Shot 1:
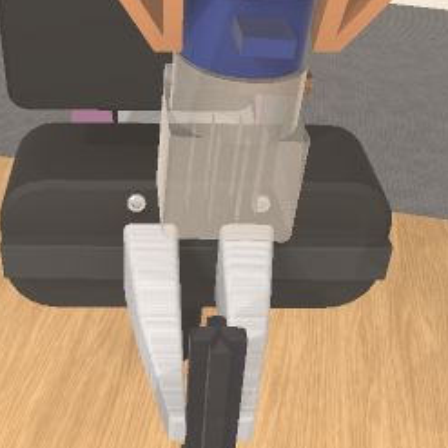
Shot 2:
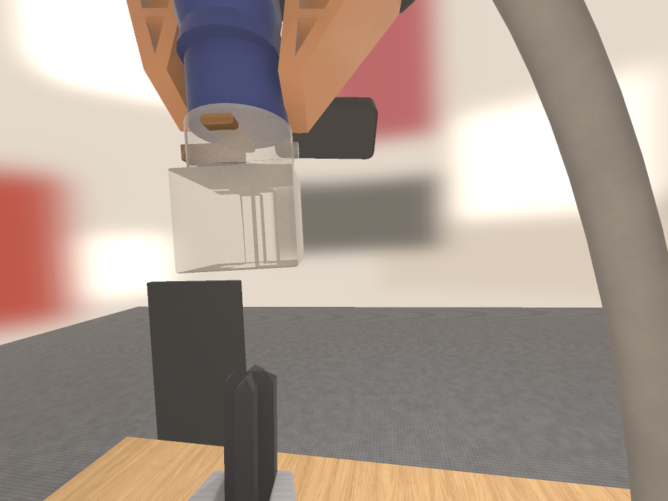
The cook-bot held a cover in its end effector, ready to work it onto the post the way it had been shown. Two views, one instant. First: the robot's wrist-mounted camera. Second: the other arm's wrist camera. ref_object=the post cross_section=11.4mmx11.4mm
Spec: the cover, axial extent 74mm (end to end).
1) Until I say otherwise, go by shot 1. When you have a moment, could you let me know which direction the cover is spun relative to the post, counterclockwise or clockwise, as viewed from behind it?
Counterclockwise
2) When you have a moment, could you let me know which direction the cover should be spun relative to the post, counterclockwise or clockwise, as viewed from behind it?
Clockwise
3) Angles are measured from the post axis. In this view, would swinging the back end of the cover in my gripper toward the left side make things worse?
No
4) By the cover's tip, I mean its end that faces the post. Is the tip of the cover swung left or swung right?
It's swung left.
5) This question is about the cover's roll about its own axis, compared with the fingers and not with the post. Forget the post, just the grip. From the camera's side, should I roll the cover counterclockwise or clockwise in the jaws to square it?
clockwise
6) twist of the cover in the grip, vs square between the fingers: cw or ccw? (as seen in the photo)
ccw
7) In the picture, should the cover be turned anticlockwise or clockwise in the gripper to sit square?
clockwise
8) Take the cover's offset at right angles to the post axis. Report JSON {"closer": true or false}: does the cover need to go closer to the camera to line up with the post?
{"closer": true}
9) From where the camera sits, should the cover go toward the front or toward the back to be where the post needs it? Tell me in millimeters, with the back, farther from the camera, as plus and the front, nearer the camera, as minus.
-4 mm
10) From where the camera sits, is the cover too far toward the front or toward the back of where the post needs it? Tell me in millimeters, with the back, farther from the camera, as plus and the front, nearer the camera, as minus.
+4 mm
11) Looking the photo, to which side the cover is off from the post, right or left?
Left
